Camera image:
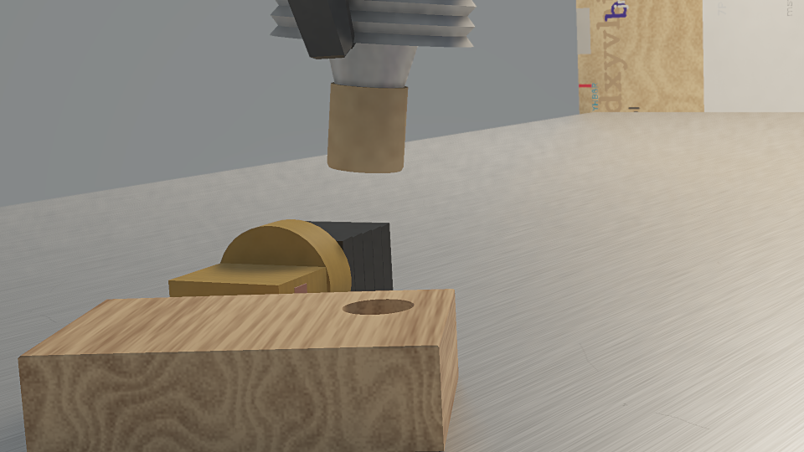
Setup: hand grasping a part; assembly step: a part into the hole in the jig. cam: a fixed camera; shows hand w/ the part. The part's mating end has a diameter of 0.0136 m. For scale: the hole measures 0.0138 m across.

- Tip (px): [365, 168]
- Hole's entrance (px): [378, 306]
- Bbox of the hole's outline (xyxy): [342, 299, 414, 314]
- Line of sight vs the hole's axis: 78 degrees
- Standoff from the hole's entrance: 28.1 mm
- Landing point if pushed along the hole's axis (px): [373, 323]
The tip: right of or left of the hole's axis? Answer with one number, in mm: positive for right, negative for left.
-1.0
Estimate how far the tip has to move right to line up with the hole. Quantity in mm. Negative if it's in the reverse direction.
1.0
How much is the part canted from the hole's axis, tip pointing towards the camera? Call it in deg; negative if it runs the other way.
-2
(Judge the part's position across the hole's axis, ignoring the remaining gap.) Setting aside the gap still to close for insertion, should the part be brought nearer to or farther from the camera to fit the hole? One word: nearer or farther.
farther
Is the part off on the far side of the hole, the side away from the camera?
No
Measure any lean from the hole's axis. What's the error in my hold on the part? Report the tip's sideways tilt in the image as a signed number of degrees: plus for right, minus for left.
-6°
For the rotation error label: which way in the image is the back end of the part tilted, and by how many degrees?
Right, 6°
